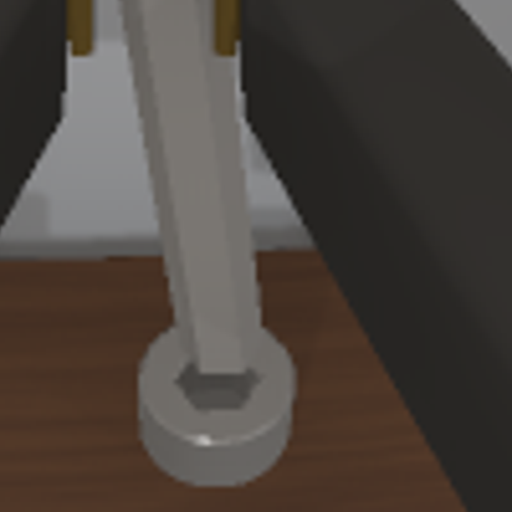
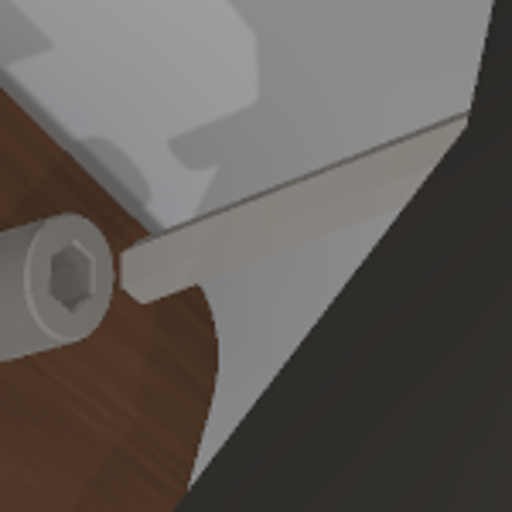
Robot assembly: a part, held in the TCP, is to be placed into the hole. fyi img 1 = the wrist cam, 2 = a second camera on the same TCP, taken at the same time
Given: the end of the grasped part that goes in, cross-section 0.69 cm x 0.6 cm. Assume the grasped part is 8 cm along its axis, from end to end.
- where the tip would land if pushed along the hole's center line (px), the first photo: [219, 398]
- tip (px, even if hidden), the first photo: [222, 346]
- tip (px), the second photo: [138, 272]
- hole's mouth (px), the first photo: [217, 376]
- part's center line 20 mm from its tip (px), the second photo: [287, 214]
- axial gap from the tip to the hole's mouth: 10 mm
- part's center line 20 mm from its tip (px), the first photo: [203, 218]
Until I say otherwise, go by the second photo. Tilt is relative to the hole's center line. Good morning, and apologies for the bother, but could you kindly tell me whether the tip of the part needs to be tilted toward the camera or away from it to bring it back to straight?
Toward
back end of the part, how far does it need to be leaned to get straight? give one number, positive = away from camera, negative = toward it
+4°
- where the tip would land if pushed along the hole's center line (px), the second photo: [65, 293]
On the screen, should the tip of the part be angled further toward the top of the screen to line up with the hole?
Yes
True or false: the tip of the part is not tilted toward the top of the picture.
True
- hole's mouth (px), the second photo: [73, 275]
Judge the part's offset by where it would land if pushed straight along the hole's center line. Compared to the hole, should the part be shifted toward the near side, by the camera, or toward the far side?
Toward the far side, 2 mm.
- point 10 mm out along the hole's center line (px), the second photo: [148, 253]
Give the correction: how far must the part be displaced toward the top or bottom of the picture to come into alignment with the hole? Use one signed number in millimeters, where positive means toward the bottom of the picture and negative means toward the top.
-2 mm
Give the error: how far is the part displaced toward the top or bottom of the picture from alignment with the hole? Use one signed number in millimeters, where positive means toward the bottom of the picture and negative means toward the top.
+2 mm
